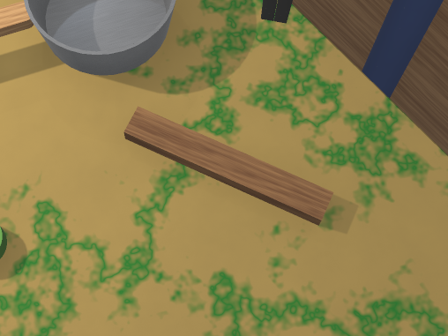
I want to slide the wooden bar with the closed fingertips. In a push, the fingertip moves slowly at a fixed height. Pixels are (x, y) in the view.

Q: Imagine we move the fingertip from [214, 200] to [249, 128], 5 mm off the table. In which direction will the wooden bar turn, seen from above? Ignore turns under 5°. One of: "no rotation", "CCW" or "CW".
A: CCW
